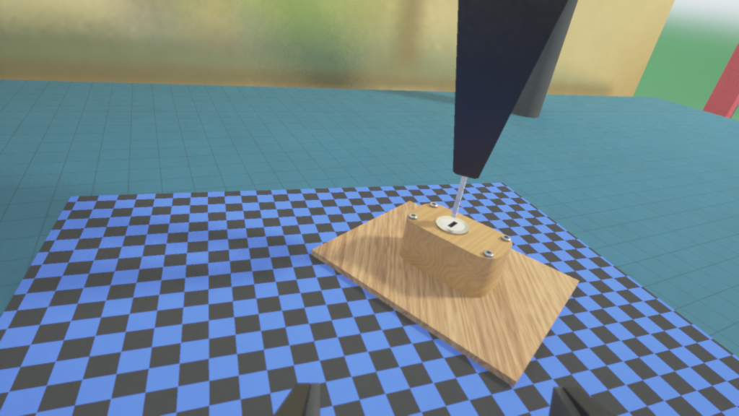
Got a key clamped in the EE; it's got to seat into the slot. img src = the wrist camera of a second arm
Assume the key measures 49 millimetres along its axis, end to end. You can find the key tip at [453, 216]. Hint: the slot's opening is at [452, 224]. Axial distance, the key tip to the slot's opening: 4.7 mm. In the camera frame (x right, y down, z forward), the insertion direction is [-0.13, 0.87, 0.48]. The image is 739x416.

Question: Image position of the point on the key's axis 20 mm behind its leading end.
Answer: [462, 184]
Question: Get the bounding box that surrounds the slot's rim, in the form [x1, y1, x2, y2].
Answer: [446, 221, 458, 227]
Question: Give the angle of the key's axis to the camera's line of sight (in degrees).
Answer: 73 deg
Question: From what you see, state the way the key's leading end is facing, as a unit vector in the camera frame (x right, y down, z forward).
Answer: [-0.19, 0.92, 0.33]
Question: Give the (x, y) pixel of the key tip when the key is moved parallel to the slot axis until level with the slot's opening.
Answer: [451, 223]
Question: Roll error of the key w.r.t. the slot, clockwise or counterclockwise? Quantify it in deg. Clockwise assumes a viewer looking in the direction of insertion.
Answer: Unclear from this view: somewhere between 13 deg counterclockwise and 46 deg counterclockwise. A closer look or another angle would help.
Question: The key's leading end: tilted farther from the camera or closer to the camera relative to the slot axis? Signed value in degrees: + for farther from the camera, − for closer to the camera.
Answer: -10
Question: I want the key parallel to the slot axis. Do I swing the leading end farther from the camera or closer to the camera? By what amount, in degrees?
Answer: Farther, 10 deg
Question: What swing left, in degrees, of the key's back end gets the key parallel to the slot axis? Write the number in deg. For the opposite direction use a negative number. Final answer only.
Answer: +1
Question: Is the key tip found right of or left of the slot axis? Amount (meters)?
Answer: Left, 0.001 m
